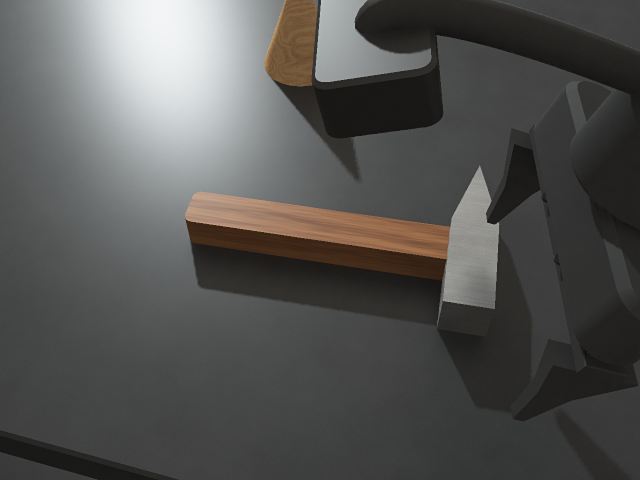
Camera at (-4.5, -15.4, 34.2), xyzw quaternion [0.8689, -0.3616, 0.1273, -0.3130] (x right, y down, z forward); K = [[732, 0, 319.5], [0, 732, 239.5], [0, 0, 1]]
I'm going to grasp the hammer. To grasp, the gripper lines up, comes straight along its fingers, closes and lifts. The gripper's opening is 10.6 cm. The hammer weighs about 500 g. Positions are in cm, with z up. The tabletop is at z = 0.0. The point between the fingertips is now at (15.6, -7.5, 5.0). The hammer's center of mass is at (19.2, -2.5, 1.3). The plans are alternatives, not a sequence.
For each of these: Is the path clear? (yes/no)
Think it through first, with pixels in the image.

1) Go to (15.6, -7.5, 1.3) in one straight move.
Path of the gripper's tip: (501, 307) to (488, 347)
Height above the table: 5.0 cm to 1.3 cm
After 2.4 cm, a finger hits the hammer at (486, 245).
Answer: no

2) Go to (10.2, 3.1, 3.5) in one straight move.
Path of the gripper's tip: (501, 307) to (270, 266)
Height above the table: 5.0 cm to 3.5 cm
Nothing is in the way.
Answer: yes

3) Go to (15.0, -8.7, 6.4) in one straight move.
Path of the gripper's tip: (501, 307) to (522, 313)
Height above the table: 5.0 cm to 6.4 cm
Nothing is in the way.
Answer: yes

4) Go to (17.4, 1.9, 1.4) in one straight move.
Path of the gripper's tip: (501, 307) to (376, 230)
Height above the table: 5.0 cm to 1.4 cm
Nothing is in the way.
Answer: yes
